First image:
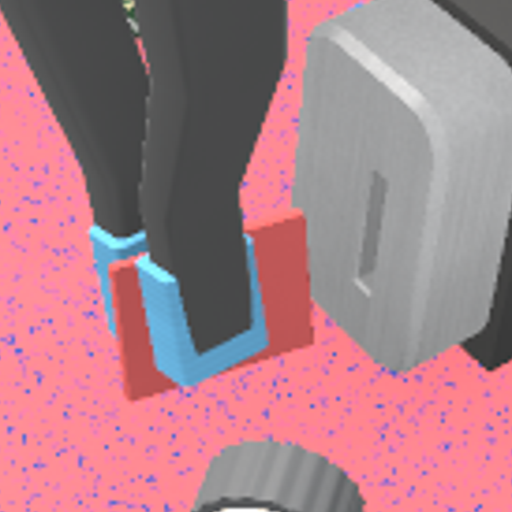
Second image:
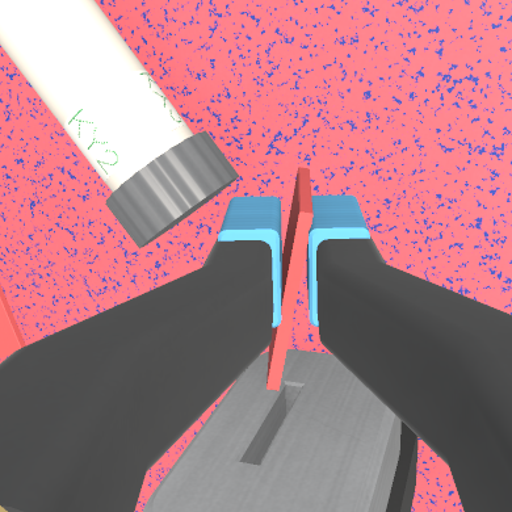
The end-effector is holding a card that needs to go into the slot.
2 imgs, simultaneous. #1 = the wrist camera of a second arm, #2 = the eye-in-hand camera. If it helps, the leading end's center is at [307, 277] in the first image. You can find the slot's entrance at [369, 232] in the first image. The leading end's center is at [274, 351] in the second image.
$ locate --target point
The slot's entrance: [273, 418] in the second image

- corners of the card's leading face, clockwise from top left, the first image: [299, 208], [305, 213], [314, 344], [308, 338]
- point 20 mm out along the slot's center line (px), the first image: [269, 283]
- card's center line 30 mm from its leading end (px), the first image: [130, 331]
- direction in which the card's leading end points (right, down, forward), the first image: [0.90, -0.27, 0.33]
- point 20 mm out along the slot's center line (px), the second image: [270, 321]
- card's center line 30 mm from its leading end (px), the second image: [303, 199]
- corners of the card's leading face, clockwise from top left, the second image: [270, 318], [281, 319], [278, 391], [266, 389]
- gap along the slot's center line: 12.6 mm
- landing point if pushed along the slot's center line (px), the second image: [276, 410]
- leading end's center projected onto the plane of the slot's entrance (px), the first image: [369, 245]

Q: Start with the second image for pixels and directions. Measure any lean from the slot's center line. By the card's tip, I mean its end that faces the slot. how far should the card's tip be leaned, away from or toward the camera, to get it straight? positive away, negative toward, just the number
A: -4°

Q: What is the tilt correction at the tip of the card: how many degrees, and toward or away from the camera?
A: 4° toward the camera

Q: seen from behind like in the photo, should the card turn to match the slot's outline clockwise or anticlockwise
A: clockwise

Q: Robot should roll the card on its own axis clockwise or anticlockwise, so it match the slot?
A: clockwise

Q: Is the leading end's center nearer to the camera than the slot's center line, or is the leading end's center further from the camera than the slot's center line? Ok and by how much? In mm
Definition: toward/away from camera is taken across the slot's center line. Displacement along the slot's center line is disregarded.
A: further, 2.6 mm

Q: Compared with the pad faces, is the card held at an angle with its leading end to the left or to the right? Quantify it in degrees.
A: left, 11°

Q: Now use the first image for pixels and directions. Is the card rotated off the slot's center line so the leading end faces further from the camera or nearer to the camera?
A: nearer

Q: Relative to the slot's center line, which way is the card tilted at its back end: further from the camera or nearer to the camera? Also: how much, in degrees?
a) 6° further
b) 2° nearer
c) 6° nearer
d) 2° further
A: a
